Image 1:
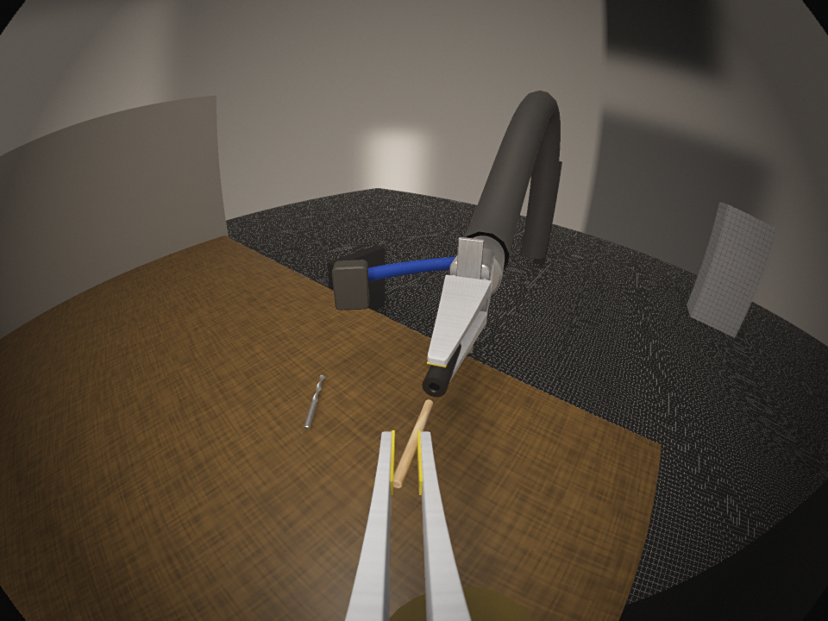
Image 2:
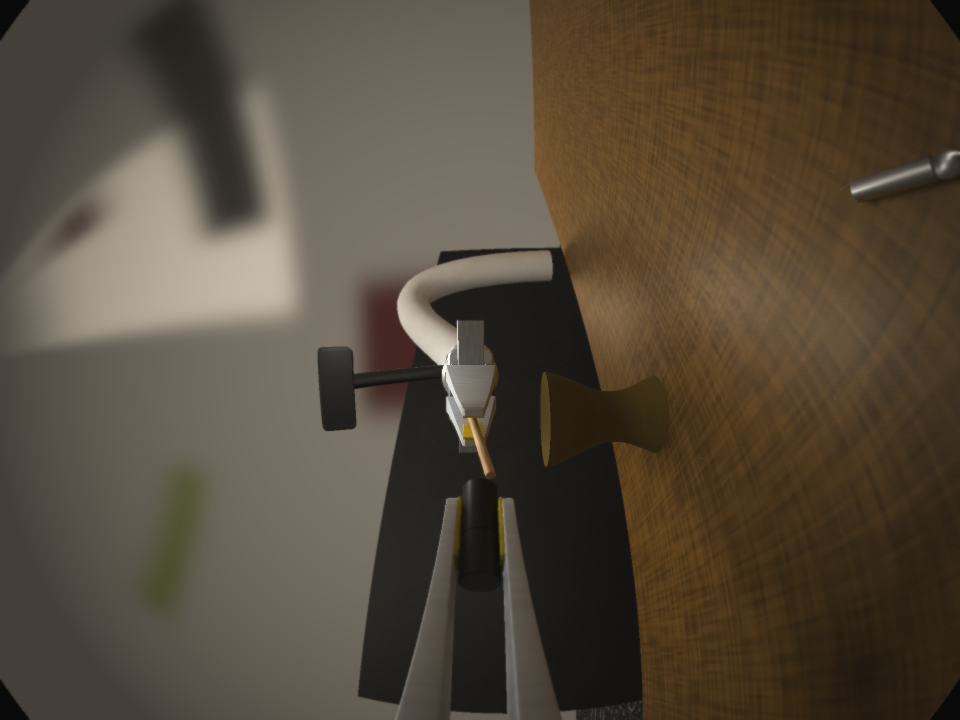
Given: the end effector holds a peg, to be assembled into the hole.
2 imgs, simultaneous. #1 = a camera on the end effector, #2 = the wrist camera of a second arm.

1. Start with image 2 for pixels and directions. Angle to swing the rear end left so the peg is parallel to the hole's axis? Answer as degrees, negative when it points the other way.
-11
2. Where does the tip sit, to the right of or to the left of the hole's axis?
right
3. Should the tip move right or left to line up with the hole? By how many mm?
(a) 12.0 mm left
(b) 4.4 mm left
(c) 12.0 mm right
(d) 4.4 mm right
b
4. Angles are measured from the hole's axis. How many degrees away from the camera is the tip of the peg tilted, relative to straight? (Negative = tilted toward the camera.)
-3°
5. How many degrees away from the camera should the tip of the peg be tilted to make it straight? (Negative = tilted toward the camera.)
3°
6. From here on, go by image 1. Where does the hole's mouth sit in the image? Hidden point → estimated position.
(434, 387)
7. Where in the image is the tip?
(429, 403)
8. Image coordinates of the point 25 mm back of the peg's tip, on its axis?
(417, 431)
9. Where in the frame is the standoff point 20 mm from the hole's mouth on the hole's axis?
(423, 413)
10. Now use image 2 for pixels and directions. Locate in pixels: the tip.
(490, 475)
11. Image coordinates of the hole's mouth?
(480, 489)
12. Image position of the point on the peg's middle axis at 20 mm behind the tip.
(481, 448)
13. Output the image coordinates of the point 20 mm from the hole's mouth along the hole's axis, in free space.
(480, 457)
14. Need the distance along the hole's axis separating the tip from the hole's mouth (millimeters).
7.9
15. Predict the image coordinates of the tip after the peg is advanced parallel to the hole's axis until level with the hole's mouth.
(491, 489)
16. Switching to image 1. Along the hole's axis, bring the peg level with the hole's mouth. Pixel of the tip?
(433, 393)
